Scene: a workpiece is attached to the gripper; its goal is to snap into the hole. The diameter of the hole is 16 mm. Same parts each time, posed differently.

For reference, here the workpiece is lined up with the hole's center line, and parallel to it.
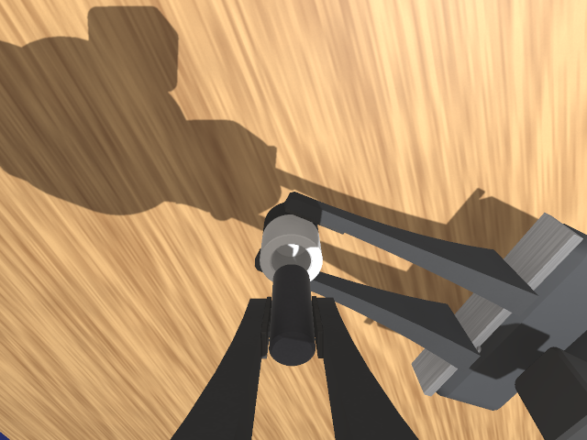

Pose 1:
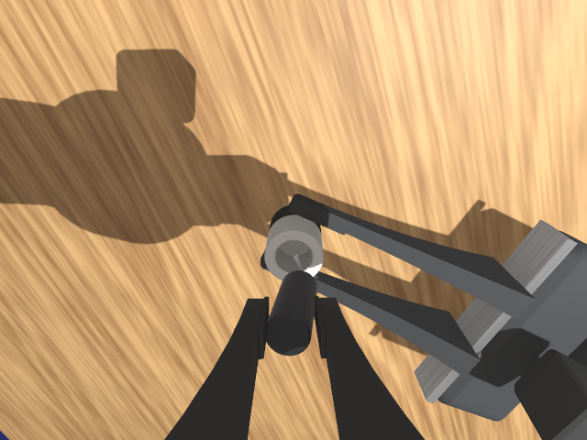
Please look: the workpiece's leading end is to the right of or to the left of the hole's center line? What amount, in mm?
right, 2.7 mm

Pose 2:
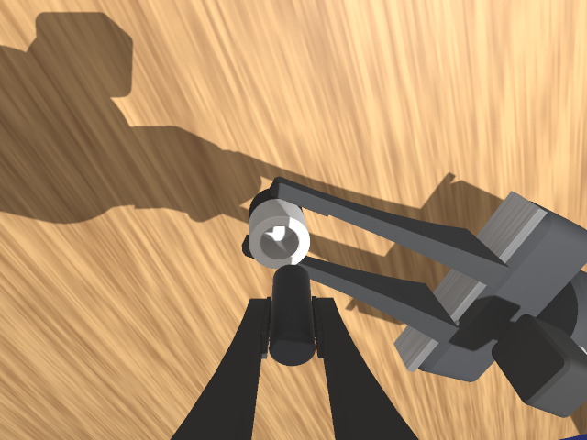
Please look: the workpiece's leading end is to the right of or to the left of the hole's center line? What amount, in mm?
right, 2.6 mm
